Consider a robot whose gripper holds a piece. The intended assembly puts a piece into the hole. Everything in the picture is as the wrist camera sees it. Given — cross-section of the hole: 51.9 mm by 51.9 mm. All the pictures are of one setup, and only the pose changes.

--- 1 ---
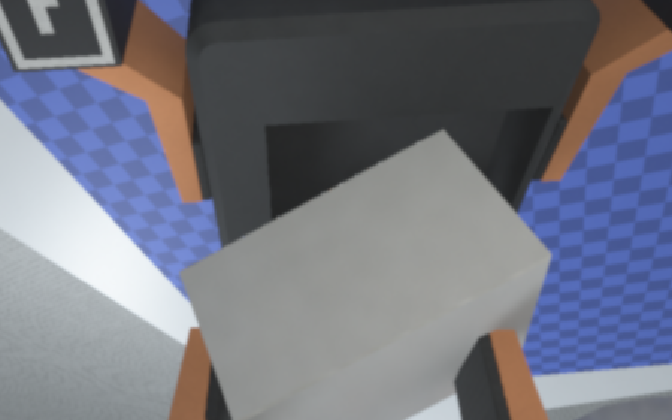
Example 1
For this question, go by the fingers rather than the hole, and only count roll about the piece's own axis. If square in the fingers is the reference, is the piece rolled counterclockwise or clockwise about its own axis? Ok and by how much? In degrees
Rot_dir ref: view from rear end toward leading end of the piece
15 degrees counterclockwise

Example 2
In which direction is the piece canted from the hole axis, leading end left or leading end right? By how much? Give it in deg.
18 degrees left

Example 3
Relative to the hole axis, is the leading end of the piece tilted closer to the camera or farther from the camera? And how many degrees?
9 degrees closer
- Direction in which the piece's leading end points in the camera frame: [-0.38, -0.74, 0.55]

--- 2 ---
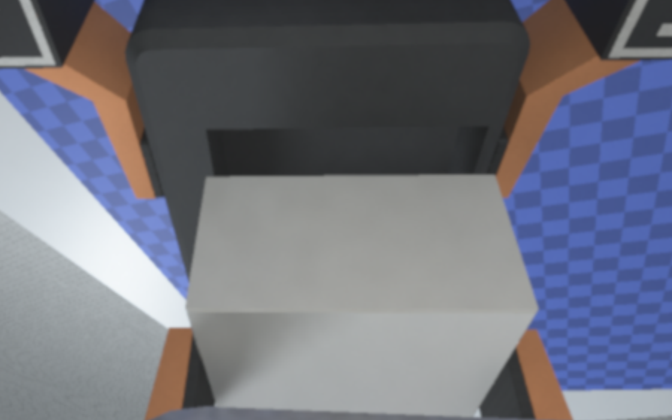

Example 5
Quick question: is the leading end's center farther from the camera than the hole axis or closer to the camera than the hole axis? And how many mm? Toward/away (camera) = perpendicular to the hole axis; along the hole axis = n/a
0.0 mm

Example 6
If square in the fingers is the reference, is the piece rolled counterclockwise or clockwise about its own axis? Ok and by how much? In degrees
0 degrees

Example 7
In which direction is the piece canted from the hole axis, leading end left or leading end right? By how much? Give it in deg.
0 degrees

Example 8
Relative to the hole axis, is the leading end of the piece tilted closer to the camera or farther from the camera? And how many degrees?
0 degrees
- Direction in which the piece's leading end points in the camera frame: [0.03, -0.77, 0.64]

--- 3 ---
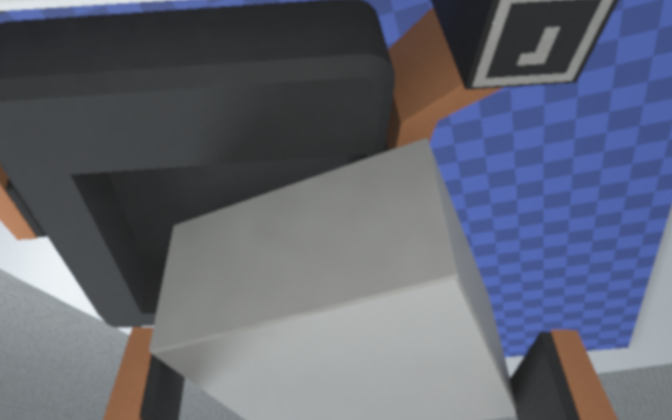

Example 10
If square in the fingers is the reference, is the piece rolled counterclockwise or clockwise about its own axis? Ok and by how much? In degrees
25 degrees counterclockwise

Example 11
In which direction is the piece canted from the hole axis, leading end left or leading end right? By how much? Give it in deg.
5 degrees right

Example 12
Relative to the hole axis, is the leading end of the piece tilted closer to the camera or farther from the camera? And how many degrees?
4 degrees farther
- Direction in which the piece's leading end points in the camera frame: [0.03, -0.77, 0.64]

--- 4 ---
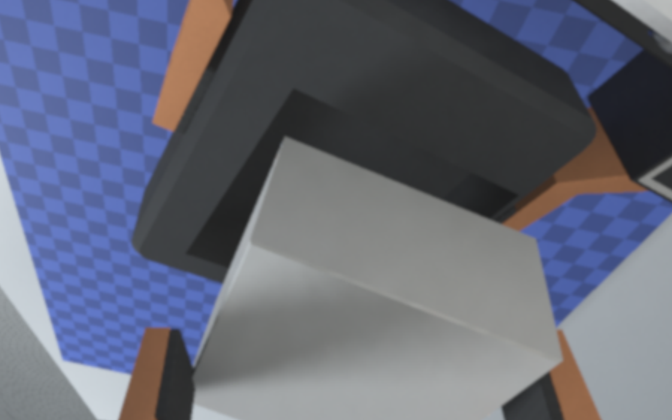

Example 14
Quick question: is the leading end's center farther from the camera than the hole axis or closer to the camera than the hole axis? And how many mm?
3.9 mm farther

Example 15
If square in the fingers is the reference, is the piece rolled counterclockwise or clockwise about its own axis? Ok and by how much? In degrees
21 degrees clockwise

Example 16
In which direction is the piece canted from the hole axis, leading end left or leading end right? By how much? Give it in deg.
8 degrees right

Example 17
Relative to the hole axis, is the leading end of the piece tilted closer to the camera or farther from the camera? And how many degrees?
9 degrees farther
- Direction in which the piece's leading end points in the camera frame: [0.19, -0.67, 0.72]

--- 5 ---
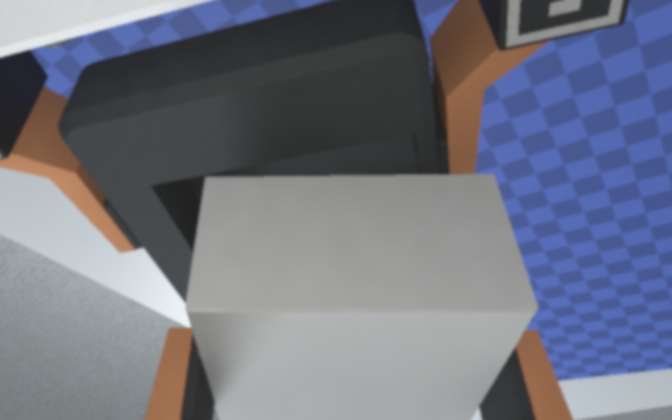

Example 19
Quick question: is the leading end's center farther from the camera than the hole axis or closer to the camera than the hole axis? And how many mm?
3.8 mm closer

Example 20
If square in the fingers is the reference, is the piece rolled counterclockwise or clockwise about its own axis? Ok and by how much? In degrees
0 degrees

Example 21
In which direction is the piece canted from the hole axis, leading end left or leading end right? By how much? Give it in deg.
0 degrees

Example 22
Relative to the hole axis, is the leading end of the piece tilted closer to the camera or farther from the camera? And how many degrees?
0 degrees
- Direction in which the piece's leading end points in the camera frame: [0.03, -0.77, 0.64]

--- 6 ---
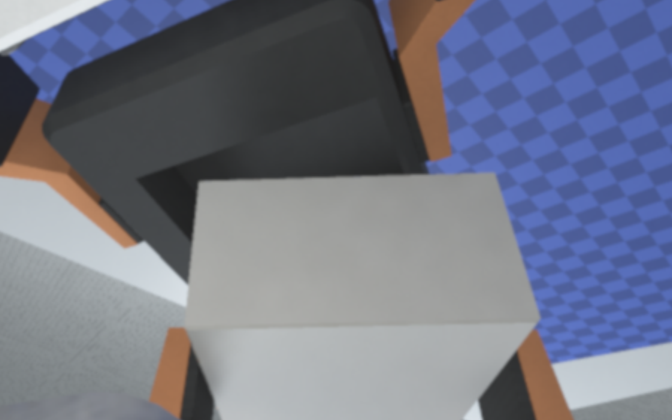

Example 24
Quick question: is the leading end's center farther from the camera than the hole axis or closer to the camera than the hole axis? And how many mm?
3.8 mm closer

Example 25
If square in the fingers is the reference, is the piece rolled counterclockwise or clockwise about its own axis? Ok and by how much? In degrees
0 degrees

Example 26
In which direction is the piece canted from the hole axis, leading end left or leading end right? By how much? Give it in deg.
2 degrees left

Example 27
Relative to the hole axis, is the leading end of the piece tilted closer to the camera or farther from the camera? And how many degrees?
5 degrees closer
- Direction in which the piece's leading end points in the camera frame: [0.00, -0.82, 0.58]

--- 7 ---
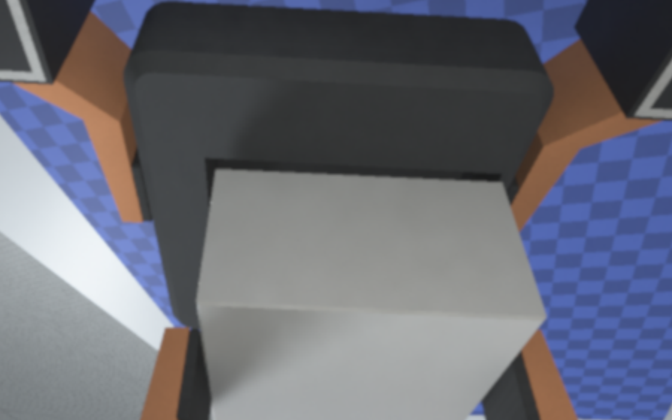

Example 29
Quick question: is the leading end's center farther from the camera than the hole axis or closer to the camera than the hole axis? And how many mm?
0.6 mm closer

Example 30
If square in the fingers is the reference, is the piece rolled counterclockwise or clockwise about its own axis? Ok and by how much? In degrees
4 degrees clockwise

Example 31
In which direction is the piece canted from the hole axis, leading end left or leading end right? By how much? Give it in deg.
1 degree left

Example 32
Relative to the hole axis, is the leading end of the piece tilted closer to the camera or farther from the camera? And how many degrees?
0 degrees
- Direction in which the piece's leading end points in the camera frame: [0.03, -0.77, 0.64]

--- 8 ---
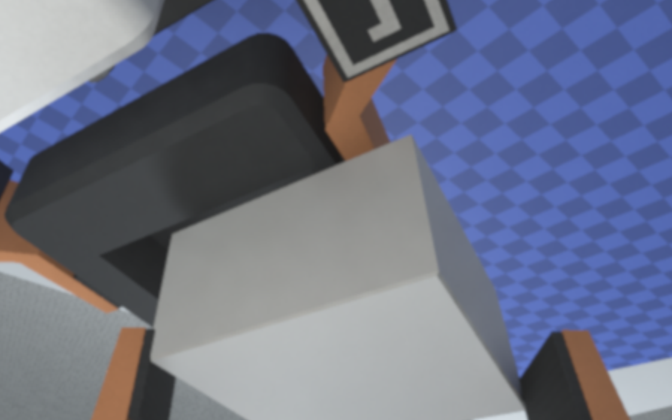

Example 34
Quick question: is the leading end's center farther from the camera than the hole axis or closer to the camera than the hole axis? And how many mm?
11.5 mm closer

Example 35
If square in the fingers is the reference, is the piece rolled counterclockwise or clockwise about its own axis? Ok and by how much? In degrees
30 degrees counterclockwise

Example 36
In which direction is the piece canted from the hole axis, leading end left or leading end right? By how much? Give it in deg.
0 degrees

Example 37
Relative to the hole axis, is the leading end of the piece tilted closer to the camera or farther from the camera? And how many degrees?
0 degrees
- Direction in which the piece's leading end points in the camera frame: [0.03, -0.77, 0.64]
